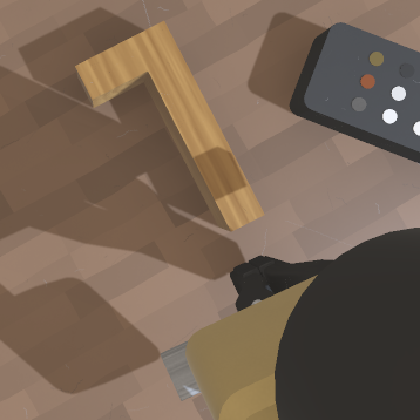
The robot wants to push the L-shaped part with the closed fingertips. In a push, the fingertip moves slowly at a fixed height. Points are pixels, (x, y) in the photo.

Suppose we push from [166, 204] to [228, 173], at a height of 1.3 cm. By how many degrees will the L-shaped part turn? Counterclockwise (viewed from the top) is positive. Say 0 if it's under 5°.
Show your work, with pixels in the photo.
In the photo, it goes mostly right.
The center of mass is at [174, 116].
The push's line passes below the center of mass.
Pushing right, below the center of mass, turns it counterclockwise.
Answer: 23
